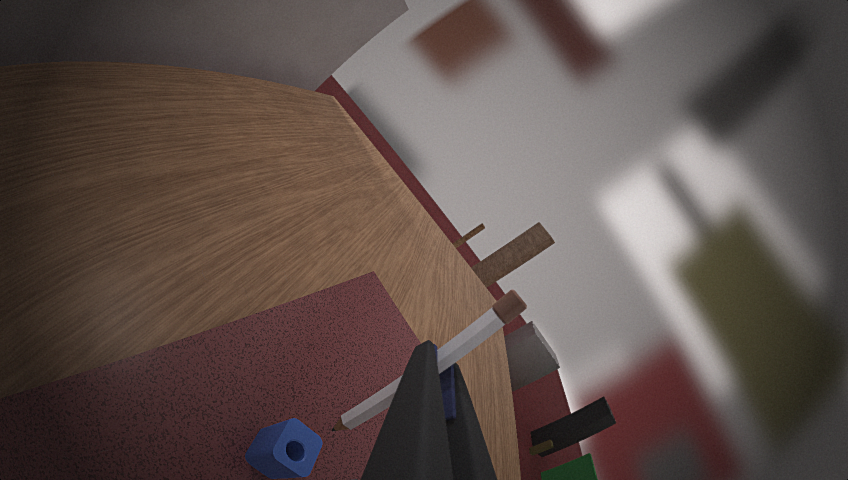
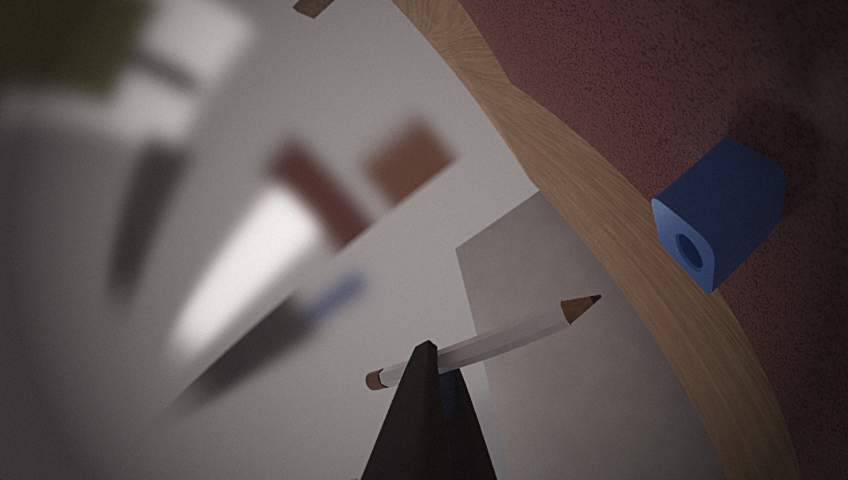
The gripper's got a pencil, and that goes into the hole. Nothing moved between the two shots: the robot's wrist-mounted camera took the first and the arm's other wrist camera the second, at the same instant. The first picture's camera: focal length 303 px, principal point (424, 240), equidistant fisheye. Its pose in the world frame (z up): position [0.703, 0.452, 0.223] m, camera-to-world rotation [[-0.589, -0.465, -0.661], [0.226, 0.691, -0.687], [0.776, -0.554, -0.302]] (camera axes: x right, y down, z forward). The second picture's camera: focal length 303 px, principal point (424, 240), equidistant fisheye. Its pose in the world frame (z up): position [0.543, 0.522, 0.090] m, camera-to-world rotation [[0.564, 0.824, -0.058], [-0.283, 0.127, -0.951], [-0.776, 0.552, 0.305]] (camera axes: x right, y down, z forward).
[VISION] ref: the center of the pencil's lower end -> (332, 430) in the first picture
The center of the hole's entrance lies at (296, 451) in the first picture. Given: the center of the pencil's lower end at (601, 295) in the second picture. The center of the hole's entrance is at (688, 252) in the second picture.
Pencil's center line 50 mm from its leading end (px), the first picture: (394, 392)
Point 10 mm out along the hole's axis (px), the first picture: (304, 449)
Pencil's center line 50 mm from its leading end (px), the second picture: (488, 345)
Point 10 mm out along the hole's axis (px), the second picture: (668, 269)
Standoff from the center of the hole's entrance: 35 mm
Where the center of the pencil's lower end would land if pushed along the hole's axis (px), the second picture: (674, 241)
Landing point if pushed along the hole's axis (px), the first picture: (299, 439)

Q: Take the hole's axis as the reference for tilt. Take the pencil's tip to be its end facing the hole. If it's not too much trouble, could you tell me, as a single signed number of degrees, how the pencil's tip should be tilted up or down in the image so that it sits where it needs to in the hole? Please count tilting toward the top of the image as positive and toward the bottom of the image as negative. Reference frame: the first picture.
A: +10°

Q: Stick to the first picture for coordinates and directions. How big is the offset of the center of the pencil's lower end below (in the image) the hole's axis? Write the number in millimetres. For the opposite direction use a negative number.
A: -7

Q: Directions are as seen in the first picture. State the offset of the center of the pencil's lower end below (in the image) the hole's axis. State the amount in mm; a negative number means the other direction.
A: -7

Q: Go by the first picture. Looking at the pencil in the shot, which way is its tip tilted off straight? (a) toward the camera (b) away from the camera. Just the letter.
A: a

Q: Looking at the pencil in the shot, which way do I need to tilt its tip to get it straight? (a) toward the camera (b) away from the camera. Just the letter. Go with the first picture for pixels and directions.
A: b

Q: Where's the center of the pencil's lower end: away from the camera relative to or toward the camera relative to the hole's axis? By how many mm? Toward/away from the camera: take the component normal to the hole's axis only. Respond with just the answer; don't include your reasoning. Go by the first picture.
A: Away, 6 mm

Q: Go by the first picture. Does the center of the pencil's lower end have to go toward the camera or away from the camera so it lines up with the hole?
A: Toward

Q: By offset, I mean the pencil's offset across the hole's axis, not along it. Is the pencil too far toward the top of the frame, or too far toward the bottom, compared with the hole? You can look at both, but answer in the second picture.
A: Too far toward the top

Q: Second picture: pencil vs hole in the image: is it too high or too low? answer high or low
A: high
